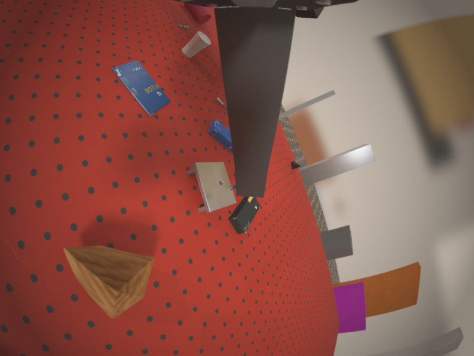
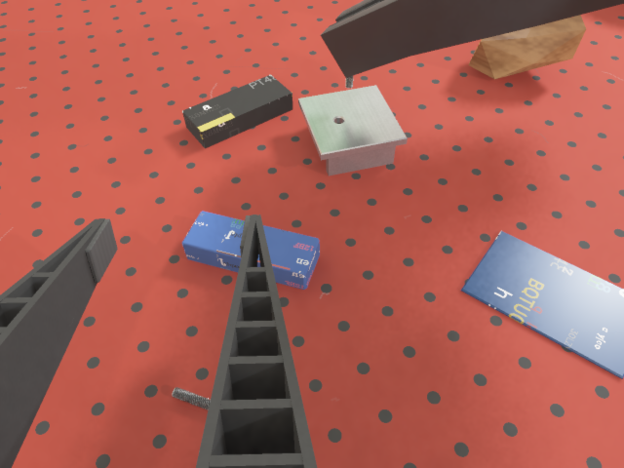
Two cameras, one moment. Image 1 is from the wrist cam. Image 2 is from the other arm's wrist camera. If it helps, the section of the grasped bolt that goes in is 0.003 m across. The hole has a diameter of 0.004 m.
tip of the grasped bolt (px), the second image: (349, 86)
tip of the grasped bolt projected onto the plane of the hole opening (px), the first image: (219, 192)
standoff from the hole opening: 10 mm
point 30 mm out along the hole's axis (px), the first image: (253, 169)
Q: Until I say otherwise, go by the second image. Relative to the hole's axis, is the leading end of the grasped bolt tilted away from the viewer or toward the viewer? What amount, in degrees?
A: Unclear from this view: probably between 15° toward and 24° away. I'd look again from closer, or from another side.
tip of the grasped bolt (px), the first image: (229, 188)
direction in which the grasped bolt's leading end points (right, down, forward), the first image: [-0.78, 0.28, 0.56]
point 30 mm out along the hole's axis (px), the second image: (341, 51)
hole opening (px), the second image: (339, 119)
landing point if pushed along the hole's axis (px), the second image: (348, 106)
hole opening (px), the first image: (221, 182)
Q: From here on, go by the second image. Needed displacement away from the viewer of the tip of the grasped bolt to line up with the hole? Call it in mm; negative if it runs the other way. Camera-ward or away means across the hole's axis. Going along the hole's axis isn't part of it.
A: -9
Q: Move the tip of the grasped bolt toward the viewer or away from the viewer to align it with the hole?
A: toward
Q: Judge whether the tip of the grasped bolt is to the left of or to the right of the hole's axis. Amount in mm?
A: 3 mm right
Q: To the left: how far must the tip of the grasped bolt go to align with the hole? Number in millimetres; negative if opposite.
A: 3
